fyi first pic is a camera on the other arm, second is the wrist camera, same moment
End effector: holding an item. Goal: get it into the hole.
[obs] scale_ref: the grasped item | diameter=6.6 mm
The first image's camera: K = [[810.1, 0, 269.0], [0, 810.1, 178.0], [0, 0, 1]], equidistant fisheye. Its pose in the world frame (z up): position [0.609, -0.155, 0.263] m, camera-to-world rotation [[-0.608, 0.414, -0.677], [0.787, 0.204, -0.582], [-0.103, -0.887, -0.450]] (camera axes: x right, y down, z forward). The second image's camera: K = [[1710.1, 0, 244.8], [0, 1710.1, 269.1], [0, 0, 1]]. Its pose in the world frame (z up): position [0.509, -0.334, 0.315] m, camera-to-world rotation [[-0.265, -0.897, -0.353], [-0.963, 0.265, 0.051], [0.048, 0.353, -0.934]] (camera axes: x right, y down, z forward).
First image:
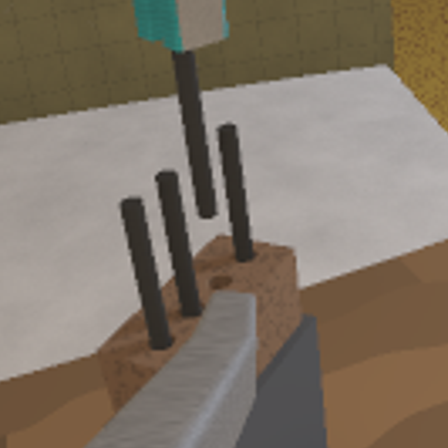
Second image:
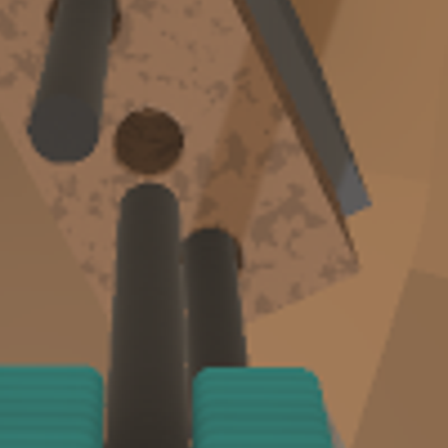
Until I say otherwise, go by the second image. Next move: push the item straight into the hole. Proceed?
Yes. It's lined up and straight, so slide it straight in.
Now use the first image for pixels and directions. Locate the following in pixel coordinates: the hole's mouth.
(218, 281)
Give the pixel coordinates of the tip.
(207, 213)
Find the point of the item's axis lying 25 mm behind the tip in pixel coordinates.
(196, 141)
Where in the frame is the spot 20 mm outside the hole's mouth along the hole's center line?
(210, 229)
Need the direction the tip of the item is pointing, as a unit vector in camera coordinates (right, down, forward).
[0.10, 0.89, 0.45]
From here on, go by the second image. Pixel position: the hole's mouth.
(148, 142)
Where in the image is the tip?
(149, 211)
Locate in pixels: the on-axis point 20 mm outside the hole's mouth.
(148, 194)
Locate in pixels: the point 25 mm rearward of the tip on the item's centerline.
(148, 297)
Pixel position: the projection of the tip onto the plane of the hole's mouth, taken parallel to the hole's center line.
(150, 142)
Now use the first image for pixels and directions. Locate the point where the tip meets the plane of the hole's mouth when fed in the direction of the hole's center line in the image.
(218, 281)
